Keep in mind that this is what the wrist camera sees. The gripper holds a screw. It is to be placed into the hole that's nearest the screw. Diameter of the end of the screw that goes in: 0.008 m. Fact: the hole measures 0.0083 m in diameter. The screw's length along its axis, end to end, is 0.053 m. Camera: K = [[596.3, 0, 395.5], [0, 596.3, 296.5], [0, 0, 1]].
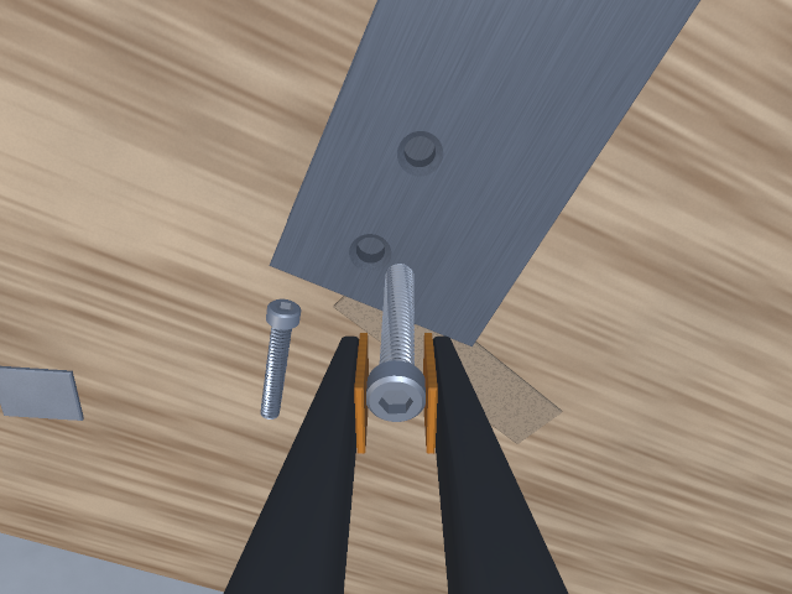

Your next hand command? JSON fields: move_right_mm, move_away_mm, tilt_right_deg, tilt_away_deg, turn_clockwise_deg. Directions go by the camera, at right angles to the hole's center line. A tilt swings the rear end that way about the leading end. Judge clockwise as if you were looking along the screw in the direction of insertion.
{"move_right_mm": -8.5, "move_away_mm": -3.2, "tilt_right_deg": 1, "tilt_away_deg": -1, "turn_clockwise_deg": 0}
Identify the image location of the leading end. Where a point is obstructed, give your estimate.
(399, 274)
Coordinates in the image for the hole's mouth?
(370, 253)
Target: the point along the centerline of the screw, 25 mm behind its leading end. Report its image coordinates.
(398, 325)
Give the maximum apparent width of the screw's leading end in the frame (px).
28
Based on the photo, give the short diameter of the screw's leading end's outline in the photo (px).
24
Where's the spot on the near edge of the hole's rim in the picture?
(370, 240)
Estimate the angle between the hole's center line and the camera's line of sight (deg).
27
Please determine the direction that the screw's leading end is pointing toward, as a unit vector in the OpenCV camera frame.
[0.02, -0.52, 0.85]
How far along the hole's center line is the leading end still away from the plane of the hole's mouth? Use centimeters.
0.62 cm
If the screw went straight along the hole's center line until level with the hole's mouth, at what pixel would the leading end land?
(399, 264)
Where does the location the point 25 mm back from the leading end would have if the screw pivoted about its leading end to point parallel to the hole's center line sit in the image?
(400, 324)
